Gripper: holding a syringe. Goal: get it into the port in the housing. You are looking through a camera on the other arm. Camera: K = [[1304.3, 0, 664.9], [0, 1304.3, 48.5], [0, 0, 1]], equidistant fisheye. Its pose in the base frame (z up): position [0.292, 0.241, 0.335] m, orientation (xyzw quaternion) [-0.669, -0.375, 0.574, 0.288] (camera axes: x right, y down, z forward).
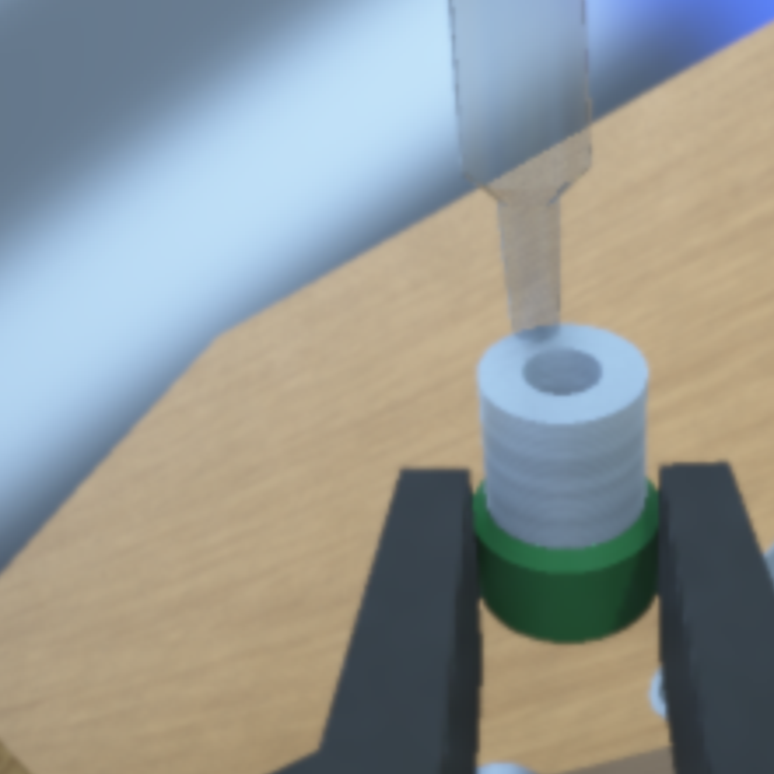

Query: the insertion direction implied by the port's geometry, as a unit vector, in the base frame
[-0.21, -0.55, -0.81]
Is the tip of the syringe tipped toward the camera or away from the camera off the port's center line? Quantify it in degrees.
toward, 4°
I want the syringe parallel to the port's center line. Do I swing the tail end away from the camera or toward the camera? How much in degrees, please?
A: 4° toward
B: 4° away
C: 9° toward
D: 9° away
A
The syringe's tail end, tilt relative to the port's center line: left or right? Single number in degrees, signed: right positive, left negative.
-2
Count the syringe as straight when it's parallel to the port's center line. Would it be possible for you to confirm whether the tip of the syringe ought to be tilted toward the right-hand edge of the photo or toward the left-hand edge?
It ought to be tilted toward the left-hand edge.
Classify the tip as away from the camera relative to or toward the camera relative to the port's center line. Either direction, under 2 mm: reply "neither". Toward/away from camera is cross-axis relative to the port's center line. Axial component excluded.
away
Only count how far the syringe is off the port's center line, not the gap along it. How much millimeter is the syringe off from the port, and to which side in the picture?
2.1 mm to the left
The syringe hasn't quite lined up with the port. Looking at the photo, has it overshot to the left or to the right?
It has overshot to the left.
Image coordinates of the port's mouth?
(562, 371)
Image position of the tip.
(536, 328)
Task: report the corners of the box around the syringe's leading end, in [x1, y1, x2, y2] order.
[512, 316, 560, 341]
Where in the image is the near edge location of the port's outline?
(563, 395)
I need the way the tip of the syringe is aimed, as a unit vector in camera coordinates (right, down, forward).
[0.01, 0.95, 0.31]
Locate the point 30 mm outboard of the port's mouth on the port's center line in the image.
(556, 37)
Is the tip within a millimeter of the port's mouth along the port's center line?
yes
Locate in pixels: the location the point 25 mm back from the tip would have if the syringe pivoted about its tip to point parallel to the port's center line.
(529, 65)
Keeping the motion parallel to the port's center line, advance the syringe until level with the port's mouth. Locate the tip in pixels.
(536, 331)
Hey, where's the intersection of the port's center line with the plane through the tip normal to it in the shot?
(562, 368)
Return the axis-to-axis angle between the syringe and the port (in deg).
4°
